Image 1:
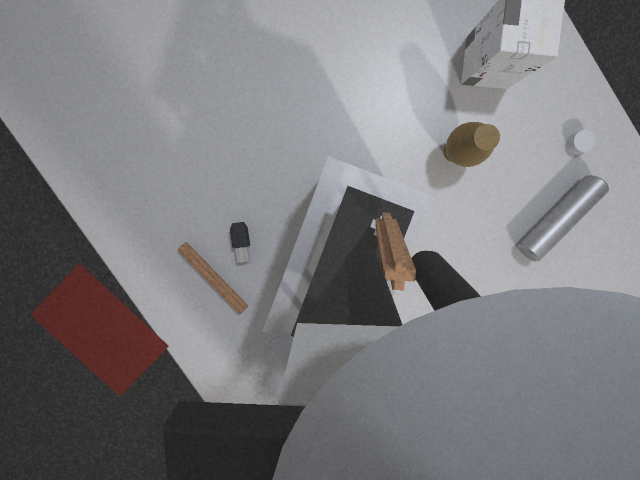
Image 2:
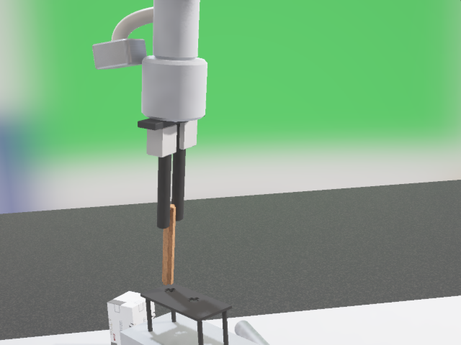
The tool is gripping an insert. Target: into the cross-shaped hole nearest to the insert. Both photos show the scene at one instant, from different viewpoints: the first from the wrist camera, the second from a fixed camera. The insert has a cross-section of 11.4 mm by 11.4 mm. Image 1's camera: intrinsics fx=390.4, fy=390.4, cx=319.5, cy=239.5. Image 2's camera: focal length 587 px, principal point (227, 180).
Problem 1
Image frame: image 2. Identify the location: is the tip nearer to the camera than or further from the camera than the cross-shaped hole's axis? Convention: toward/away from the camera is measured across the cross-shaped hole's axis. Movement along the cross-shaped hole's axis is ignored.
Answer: further

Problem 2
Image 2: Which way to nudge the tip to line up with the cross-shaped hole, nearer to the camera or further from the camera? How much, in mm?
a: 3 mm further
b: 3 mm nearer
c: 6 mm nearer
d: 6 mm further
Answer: b

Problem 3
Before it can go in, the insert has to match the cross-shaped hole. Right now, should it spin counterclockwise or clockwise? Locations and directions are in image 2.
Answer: clockwise

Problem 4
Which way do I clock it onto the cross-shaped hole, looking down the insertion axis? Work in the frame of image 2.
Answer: Clockwise

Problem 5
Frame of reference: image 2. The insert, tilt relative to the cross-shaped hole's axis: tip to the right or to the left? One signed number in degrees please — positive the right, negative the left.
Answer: -5

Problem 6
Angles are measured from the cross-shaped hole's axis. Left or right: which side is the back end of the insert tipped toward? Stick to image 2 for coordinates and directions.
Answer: Right

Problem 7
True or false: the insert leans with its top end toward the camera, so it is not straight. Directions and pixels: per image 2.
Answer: True

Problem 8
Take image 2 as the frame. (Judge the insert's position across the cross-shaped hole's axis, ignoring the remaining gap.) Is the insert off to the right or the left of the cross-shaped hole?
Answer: It's off to the left.

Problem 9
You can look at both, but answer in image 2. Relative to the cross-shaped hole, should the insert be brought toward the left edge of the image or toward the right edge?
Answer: It should be brought toward the right edge.
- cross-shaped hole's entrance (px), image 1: (381, 226)
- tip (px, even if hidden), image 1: (385, 222)
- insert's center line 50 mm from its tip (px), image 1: (391, 245)
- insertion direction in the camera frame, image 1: [-0.01, -0.07, 1.00]
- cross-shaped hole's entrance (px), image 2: (169, 290)
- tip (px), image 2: (167, 282)
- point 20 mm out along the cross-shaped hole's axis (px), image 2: (168, 272)
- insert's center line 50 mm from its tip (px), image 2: (168, 240)
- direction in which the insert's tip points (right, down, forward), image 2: [-0.06, 0.93, 0.36]
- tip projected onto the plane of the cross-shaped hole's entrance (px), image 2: (168, 289)
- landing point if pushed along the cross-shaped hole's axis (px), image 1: (383, 221)

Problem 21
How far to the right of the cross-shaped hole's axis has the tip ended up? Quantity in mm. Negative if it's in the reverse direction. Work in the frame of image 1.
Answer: 1

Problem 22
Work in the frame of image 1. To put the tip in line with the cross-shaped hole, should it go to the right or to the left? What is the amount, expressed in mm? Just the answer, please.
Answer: left, 1 mm

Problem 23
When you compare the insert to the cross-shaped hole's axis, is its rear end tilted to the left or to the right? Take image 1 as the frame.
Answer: left
